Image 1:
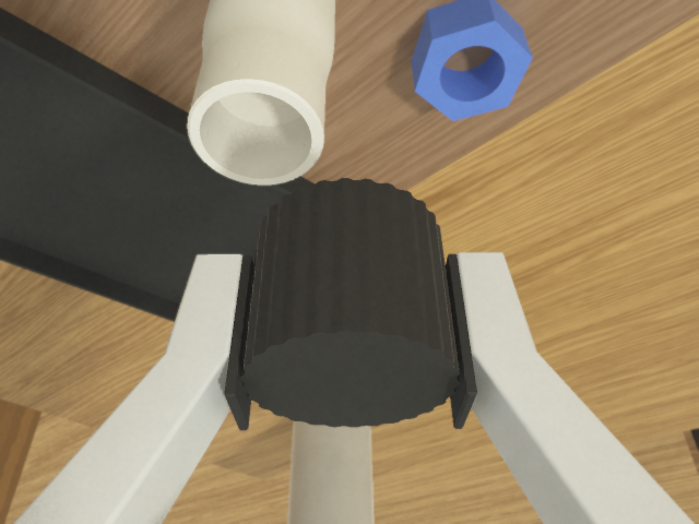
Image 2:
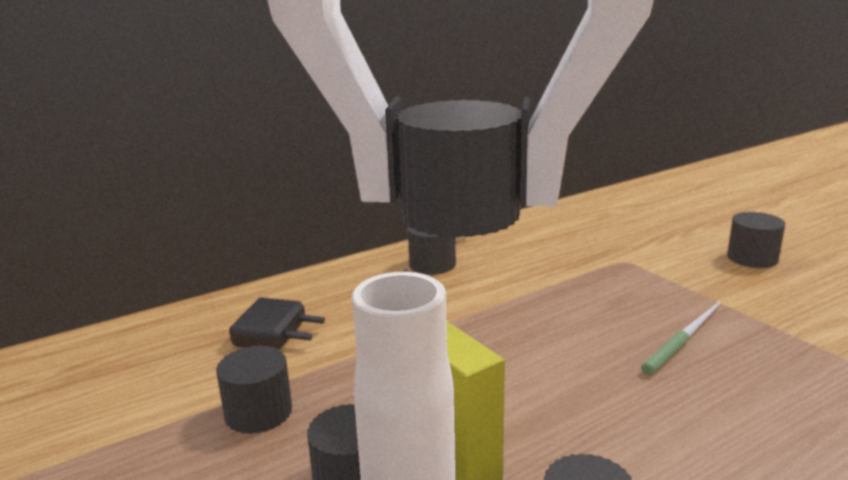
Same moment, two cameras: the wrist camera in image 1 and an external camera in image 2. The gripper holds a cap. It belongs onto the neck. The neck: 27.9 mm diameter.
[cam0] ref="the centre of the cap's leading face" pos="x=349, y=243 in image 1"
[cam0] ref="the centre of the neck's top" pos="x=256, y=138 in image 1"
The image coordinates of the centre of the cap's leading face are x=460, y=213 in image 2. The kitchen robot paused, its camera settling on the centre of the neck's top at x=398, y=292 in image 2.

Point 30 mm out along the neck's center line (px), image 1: x=240, y=252
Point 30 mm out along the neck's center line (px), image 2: x=393, y=197
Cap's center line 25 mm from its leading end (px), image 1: x=350, y=368
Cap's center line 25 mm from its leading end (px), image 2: x=459, y=125
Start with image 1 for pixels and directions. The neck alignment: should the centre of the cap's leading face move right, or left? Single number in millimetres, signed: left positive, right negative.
19.1
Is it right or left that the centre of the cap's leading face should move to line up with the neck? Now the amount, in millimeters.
Left, 19.1 mm
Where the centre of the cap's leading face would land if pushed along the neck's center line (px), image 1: x=348, y=145
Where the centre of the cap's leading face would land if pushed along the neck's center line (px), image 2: x=461, y=298
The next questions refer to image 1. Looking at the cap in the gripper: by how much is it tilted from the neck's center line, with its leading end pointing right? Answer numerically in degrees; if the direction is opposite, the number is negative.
0
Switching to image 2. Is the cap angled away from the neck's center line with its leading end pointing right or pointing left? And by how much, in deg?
0°
